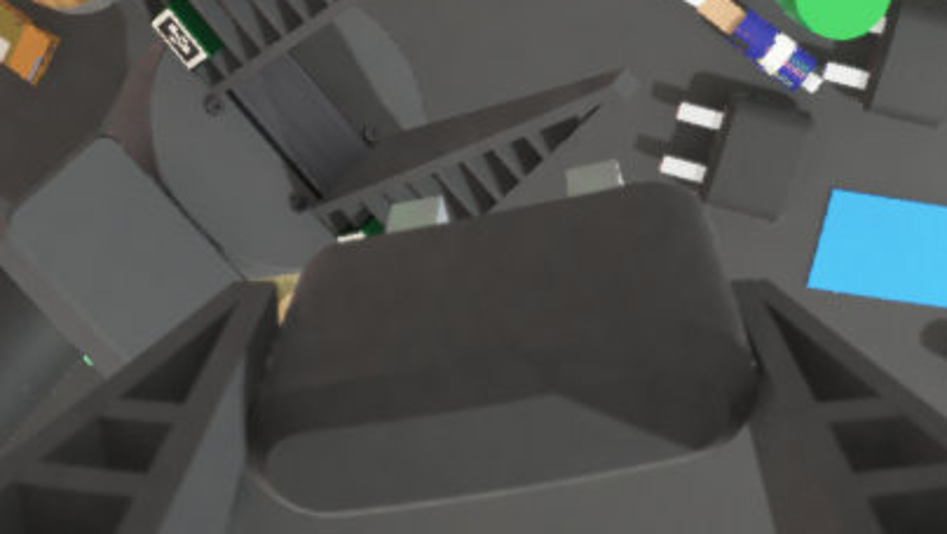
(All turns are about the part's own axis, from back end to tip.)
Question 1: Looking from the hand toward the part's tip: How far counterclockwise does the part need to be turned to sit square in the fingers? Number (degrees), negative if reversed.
-13
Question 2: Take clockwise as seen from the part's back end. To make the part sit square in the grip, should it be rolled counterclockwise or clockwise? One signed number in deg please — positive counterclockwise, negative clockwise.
-13
